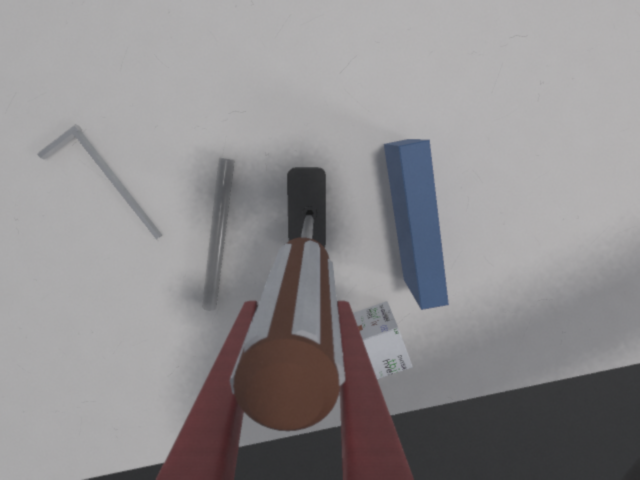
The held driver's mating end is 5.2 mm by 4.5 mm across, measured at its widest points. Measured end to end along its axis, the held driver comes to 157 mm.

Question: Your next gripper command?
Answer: It's lined up and straight, so slide it straight in.
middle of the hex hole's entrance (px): (309, 213)
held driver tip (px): (309, 219)
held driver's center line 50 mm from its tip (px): (306, 242)
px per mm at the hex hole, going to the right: 1.6
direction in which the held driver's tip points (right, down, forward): [0.00, -0.26, 0.97]
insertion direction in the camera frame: [0.00, -0.27, 0.96]

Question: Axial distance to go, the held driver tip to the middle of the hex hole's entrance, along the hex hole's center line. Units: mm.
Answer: Can't tell exactly from nearly end-on: about 1 to 25 mm. A side view would settle it.
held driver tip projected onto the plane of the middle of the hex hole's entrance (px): (309, 213)
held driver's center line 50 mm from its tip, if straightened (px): (306, 242)
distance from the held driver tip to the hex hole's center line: 0.1 mm
